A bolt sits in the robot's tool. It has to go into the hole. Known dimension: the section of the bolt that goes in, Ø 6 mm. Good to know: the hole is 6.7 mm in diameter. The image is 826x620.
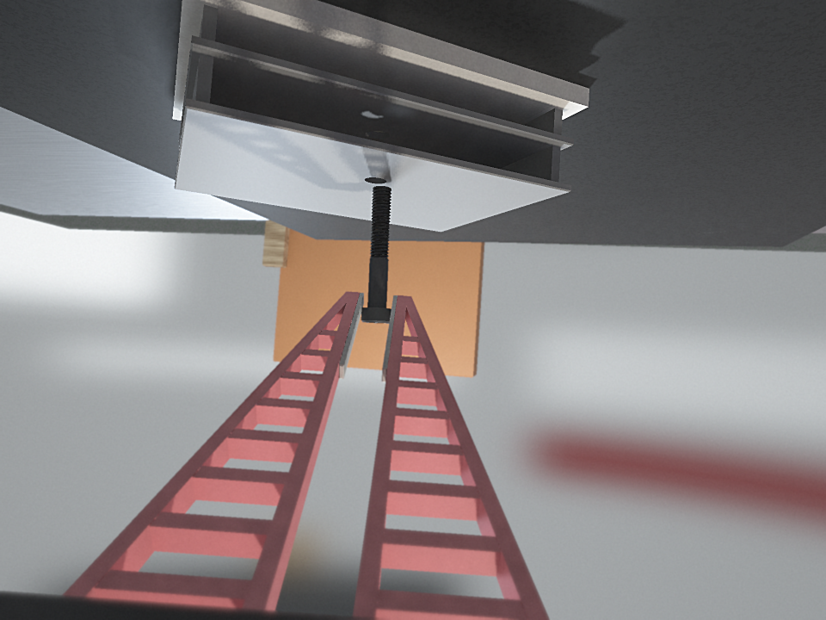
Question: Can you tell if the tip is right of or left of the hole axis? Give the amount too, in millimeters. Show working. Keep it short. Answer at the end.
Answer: Tip at (382, 188), hole at (375, 180)
Gap along the axis ≈ 1.8 mm
Pushed straight in, it lands at (382, 182)
Its miss has a component of 7.1 px right
Scale that way ≈ 3.3 px/mm
Offset = 7.1 / 3.3 = 2.2 mm
Answer: 2.2 mm right
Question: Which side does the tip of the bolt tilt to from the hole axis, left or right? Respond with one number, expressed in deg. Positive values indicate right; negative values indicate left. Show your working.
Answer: Tip at (382, 188)
30 mm back along its center line: (377, 286)
If it were straight, that would be at (375, 286)
The difference has a component of 2.8 px right
At about 3.32 px/mm, that's 2.8 / 3.32 = 0.8 mm
Its rear end leans asin(0.8 / 30) = 2° that way, so its tip points left
Answer: -2
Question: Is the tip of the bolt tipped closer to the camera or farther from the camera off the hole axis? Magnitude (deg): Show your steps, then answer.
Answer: If it were straight, the bolt would be seen about 75° from end-on
It's seen about 75° from end-on
Its rear end leans 75 - 75 = 0°
Answer: 0 degrees
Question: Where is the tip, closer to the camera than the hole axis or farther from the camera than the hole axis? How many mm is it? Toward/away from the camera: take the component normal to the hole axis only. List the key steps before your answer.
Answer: Tip at (382, 188), hole at (375, 180)
Gap along the axis ≈ 1.8 mm
Pushed straight in, it lands at (382, 182)
Its miss has a component of 1.1 px farther from the camera
Scale that way ≈ 0.91 px/mm
Offset = 1.1 / 0.91 = 1.2 mm
Answer: 1.2 mm farther
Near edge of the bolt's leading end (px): (382, 185)
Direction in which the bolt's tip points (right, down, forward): [0.04, -1.00, 0.05]
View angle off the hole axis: 74 degrees
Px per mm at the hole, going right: 3.3
